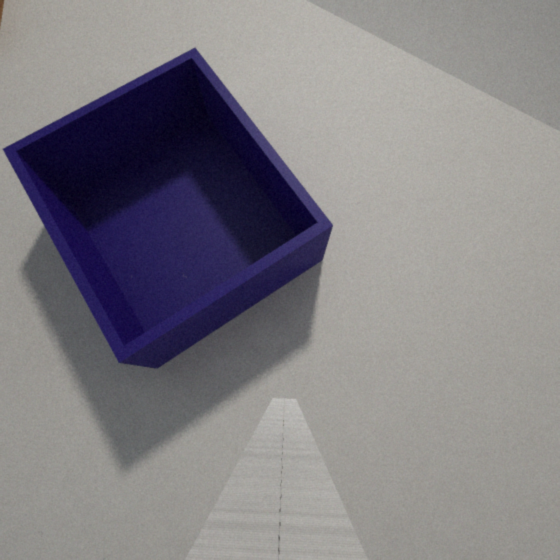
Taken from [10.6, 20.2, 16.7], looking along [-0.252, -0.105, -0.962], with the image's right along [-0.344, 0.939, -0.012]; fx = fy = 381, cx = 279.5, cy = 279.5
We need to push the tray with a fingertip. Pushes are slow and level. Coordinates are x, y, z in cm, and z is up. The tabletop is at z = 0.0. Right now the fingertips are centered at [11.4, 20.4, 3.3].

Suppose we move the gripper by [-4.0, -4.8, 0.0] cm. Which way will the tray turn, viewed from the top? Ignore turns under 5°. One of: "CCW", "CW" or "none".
none

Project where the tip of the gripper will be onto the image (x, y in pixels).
[198, 259]

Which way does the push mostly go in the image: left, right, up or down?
up

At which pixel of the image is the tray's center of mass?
[179, 214]
